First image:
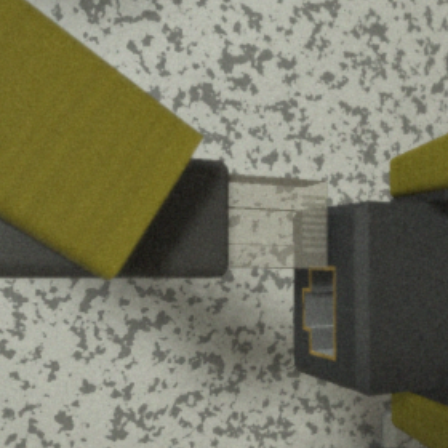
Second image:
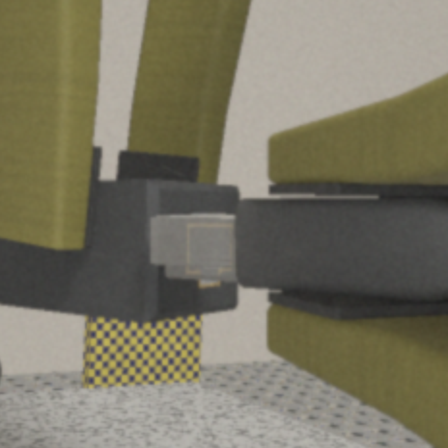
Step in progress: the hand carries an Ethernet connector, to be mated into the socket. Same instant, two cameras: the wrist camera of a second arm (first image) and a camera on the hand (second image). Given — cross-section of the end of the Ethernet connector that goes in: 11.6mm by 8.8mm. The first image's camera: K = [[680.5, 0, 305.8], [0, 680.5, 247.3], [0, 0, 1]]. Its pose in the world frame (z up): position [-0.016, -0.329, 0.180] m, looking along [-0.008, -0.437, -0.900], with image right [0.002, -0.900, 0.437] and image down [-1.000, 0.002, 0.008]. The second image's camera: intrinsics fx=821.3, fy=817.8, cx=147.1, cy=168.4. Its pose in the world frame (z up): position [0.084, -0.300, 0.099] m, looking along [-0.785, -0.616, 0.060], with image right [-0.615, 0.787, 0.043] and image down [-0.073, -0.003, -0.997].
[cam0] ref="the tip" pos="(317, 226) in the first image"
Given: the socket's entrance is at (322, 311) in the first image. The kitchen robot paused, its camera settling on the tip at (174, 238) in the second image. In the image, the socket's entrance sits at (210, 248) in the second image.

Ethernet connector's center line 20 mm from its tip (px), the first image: (175, 220)
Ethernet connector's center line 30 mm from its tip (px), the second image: (367, 243)
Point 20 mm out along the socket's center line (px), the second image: (325, 254)
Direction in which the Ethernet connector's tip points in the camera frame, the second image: [-0.77, 0.03, 0.63]
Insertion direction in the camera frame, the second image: [-0.79, 0.01, 0.62]
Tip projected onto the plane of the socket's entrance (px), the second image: (165, 237)
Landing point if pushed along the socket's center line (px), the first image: (327, 226)
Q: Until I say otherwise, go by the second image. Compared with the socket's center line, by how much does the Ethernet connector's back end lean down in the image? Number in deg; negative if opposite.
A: -1
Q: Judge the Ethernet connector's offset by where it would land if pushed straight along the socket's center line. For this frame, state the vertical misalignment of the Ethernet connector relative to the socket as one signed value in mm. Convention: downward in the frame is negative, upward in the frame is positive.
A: +1 mm
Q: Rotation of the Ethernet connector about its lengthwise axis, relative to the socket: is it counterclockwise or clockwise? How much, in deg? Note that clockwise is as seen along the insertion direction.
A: Counterclockwise, 2 degrees
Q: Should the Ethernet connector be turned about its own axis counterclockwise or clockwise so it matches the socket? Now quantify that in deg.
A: Clockwise, 2 degrees
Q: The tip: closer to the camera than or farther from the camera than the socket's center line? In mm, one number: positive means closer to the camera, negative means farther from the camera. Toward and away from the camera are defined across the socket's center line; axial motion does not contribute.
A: 12
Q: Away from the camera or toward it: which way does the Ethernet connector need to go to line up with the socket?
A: away
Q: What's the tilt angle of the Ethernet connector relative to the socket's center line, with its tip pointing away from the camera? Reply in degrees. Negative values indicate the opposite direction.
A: 1
